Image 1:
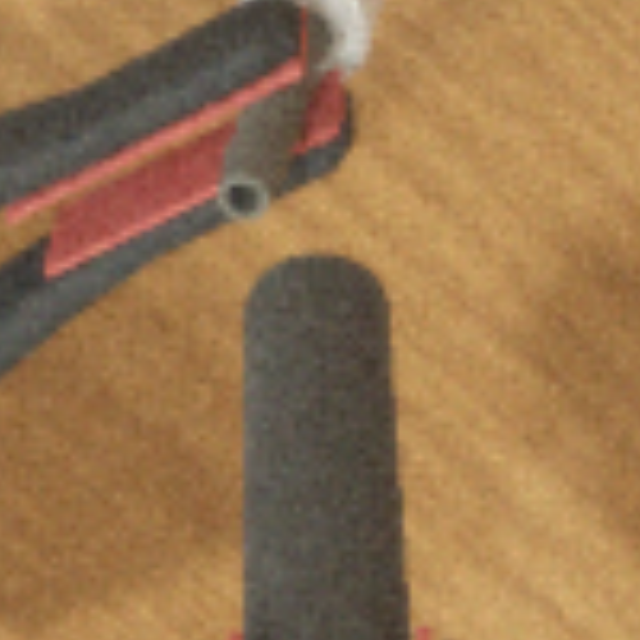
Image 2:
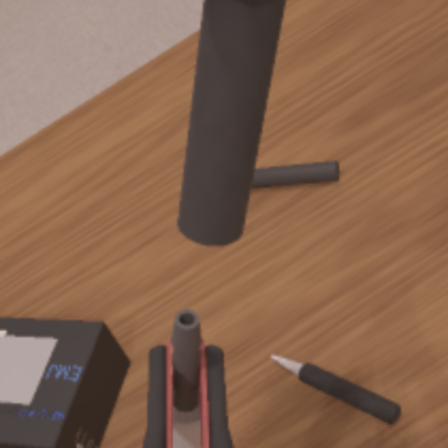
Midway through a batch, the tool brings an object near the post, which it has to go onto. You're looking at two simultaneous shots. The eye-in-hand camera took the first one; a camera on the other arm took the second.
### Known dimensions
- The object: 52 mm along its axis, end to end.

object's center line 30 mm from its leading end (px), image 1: (326, 617)
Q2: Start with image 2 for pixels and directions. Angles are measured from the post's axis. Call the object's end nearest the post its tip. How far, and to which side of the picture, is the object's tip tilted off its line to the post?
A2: 5° to the left
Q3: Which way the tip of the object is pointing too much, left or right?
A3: It points too much to the left.
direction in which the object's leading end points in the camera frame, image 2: [-0.09, 0.72, 0.68]
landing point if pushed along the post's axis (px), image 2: (207, 285)
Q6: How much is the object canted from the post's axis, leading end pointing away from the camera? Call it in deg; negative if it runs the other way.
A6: -10
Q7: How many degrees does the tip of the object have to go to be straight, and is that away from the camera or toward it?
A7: 10°, away from the camera
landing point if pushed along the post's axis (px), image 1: (348, 202)
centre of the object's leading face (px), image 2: (210, 227)
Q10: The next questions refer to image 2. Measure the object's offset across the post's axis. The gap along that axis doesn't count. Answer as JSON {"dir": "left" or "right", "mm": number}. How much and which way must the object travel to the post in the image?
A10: {"dir": "left", "mm": 3}
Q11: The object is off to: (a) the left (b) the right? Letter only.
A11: b
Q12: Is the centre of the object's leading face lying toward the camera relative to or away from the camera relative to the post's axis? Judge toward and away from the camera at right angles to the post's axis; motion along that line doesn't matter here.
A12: away
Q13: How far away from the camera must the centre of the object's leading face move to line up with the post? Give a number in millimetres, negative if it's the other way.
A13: -7
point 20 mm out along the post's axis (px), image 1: (184, 369)
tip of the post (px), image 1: (243, 198)
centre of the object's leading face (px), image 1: (316, 310)
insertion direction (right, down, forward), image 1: [0.19, -0.68, 0.71]
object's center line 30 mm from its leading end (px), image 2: (240, 24)
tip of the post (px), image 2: (186, 319)
